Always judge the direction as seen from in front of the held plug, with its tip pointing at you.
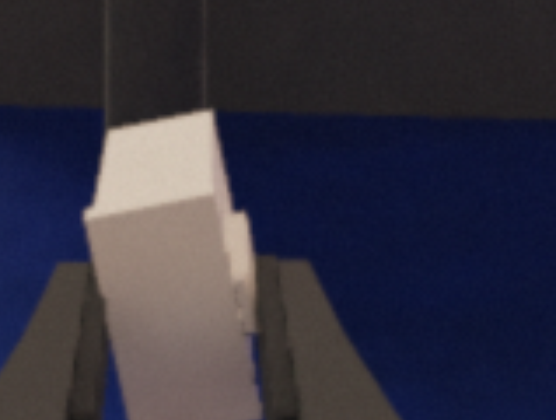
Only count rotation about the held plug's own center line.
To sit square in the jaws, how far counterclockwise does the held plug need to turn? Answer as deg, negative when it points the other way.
11.4
